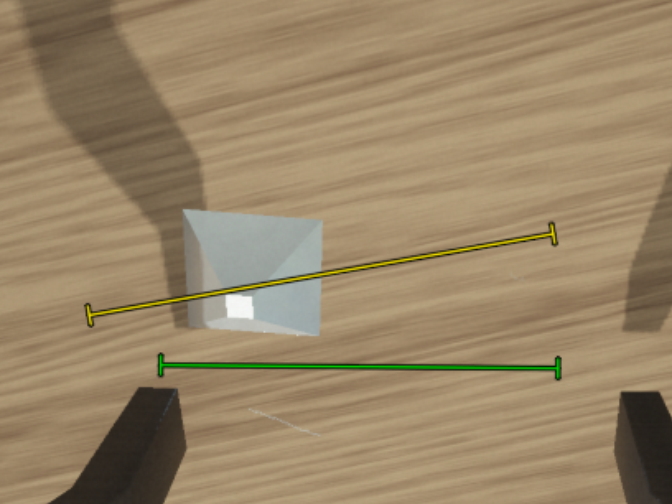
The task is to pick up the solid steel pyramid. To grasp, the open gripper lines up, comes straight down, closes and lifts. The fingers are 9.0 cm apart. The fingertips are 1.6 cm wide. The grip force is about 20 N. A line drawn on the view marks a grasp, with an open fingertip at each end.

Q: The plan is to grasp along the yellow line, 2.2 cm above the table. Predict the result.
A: The fingers miss it, and close on air.
